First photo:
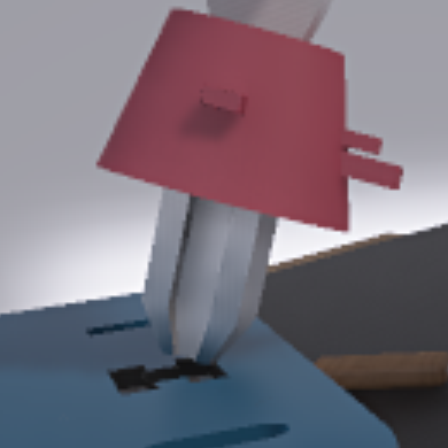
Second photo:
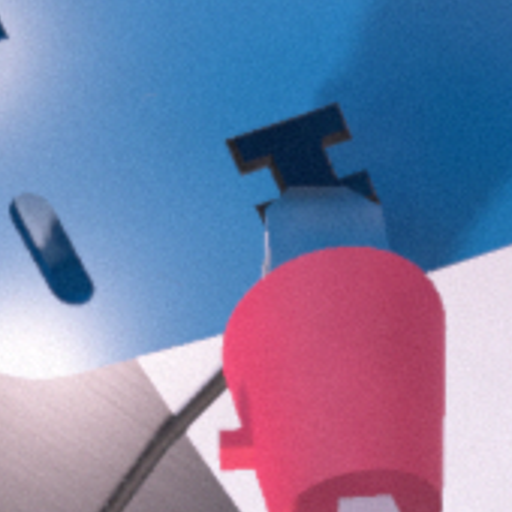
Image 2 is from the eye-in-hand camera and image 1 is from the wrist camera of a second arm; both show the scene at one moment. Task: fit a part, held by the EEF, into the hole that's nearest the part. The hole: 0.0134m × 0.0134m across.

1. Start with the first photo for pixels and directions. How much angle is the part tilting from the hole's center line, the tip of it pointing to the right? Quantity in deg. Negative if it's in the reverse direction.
-21
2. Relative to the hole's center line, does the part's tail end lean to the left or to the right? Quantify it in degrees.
Right, 21°
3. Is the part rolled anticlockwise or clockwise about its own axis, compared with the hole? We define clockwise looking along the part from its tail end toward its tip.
Clockwise
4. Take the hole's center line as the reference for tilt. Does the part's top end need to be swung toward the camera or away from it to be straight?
The top end needs to be swung toward the camera.
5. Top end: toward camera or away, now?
away
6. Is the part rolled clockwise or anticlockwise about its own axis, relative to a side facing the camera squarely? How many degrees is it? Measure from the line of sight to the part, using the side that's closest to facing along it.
Clockwise, 13°
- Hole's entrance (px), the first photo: (166, 373)
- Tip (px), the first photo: (190, 356)
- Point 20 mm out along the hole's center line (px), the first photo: (139, 217)
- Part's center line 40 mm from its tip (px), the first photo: (257, 37)
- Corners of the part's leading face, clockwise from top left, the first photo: (162, 352), (174, 348), (218, 360), (207, 365)
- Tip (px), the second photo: (314, 204)
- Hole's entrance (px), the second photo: (303, 173)
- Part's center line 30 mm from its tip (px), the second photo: (345, 428)
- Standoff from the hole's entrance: 1.6 mm
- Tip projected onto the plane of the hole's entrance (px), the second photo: (315, 198)
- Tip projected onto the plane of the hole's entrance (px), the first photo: (192, 369)
